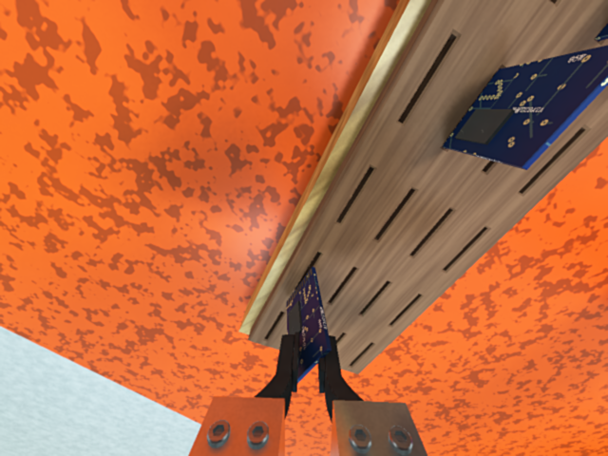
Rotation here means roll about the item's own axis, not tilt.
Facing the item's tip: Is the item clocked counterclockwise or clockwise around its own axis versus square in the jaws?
counterclockwise
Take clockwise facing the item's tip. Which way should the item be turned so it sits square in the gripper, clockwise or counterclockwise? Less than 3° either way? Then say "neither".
clockwise
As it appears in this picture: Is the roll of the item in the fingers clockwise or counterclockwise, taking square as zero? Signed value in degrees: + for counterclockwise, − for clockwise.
-30
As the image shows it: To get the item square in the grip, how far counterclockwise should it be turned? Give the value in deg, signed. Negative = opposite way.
30
